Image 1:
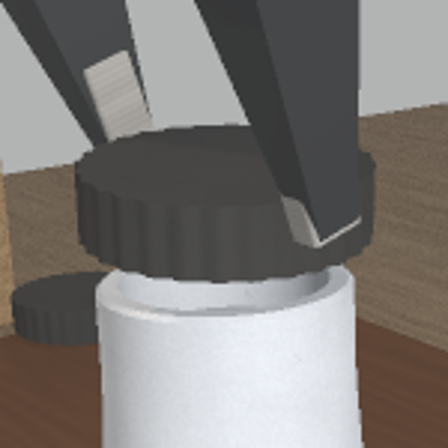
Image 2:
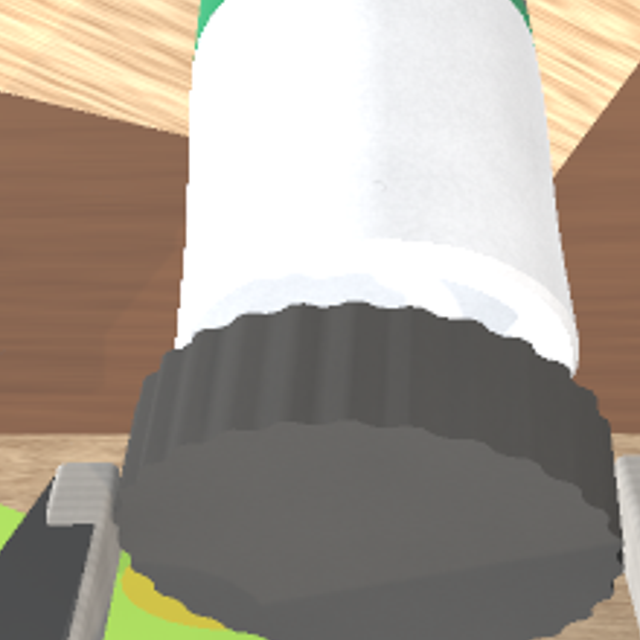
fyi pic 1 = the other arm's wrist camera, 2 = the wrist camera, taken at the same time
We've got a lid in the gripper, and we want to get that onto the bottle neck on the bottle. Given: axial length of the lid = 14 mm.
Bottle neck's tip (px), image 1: (224, 279)
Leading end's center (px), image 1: (226, 232)
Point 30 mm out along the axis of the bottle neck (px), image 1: (217, 130)
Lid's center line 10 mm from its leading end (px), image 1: (225, 183)
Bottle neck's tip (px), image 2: (376, 372)
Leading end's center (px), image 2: (369, 443)
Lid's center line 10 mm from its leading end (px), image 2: (365, 520)
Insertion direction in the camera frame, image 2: [0.01, -0.67, 0.74]
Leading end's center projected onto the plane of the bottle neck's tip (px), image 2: (366, 373)
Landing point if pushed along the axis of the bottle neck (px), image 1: (228, 280)

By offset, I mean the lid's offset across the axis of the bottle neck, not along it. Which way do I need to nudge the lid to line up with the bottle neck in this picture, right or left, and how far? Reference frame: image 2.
Right, 1.2 mm

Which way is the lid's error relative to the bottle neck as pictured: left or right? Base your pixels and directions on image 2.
Left

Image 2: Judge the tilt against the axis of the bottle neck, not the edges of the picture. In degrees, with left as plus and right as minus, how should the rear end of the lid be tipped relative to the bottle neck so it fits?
-5°

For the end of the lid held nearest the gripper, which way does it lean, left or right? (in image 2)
left

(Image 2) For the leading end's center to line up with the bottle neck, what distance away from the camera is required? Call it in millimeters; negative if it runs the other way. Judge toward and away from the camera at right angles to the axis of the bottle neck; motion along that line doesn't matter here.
-0.2

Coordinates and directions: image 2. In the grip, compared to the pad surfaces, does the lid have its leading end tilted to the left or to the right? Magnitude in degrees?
5 degrees right

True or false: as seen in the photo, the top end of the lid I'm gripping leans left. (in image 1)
False

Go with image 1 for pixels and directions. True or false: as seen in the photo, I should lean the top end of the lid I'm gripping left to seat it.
True

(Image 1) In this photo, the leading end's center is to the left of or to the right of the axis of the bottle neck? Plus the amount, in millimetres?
0.8 mm right

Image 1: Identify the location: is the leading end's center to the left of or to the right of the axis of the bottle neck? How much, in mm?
0.8 mm right
